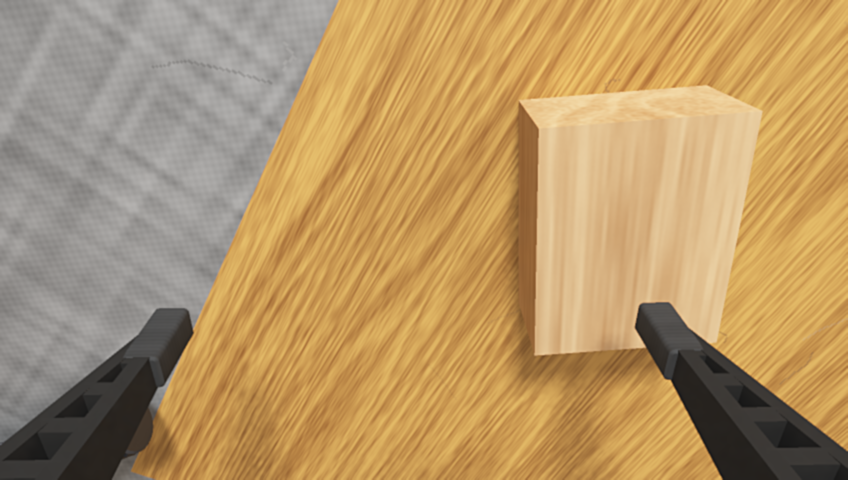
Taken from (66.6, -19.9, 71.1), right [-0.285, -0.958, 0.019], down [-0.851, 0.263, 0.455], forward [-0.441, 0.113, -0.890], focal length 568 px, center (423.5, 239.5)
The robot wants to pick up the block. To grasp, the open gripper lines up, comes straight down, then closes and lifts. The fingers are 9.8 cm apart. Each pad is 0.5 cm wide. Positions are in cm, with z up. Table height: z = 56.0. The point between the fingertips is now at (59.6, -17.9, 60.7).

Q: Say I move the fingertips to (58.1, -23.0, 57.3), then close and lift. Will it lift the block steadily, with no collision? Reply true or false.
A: true

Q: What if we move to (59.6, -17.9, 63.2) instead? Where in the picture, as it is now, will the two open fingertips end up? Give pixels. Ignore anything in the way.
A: (144, 401) and (683, 393)

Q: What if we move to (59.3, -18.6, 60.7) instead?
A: (229, 323) and (671, 318)

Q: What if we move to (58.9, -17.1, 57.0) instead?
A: (223, 270) and (567, 266)

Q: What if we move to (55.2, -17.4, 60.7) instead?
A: (256, 461) and (638, 455)
